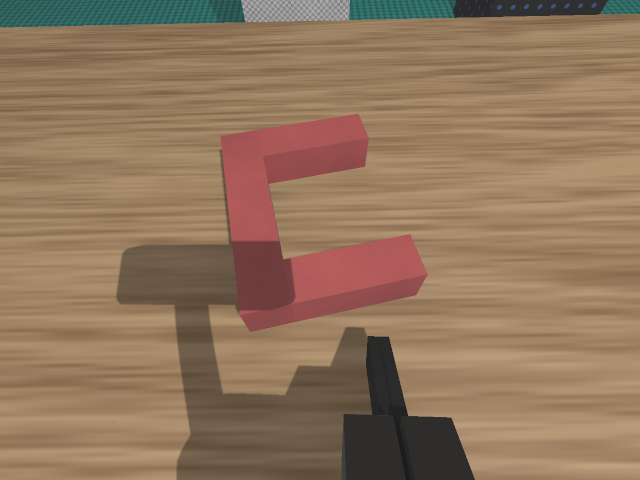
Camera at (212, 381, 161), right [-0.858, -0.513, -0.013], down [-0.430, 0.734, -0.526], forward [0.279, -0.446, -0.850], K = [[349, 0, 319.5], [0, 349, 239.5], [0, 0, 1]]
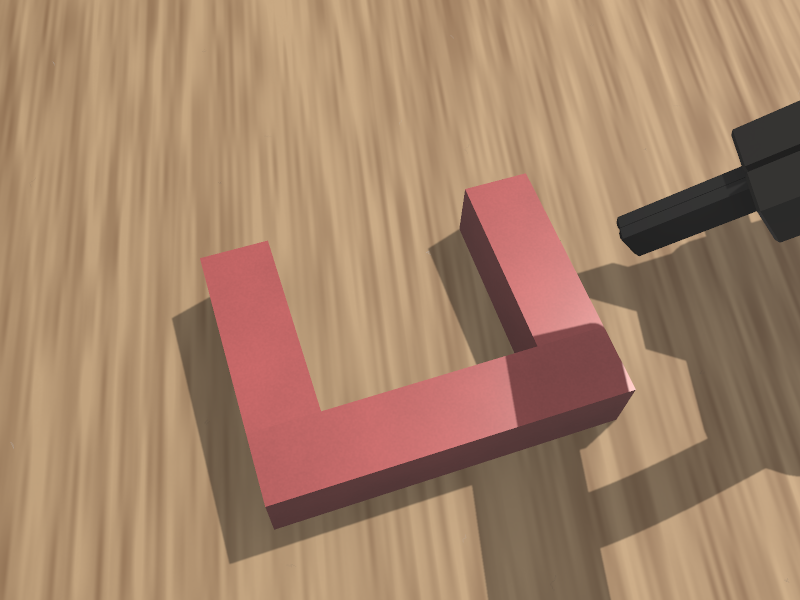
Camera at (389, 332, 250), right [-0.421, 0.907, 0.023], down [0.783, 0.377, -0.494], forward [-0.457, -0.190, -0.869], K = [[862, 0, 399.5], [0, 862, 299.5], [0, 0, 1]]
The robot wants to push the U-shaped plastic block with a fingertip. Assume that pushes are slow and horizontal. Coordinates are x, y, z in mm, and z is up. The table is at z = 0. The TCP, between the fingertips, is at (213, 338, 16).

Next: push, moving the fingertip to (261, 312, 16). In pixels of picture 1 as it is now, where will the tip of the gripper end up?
(308, 250)

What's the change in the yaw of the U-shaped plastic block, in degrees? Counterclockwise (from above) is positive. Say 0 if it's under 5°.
0
